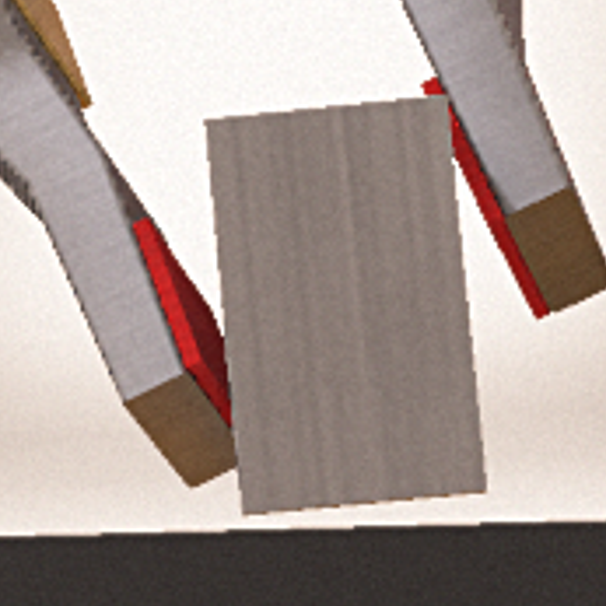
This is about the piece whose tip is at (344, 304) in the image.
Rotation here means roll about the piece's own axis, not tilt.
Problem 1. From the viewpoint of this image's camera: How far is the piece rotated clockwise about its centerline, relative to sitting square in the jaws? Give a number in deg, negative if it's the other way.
20

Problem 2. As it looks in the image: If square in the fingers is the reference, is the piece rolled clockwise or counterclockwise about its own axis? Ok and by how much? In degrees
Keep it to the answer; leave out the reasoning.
clockwise, 20 degrees

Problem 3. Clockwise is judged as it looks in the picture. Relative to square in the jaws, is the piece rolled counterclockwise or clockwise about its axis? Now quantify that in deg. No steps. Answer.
clockwise, 20 degrees
